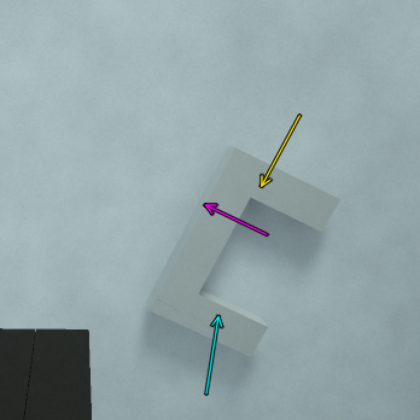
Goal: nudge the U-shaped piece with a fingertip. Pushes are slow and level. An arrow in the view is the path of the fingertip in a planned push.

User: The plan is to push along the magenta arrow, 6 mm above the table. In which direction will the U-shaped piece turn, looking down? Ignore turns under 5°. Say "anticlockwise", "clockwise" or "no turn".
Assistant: anticlockwise
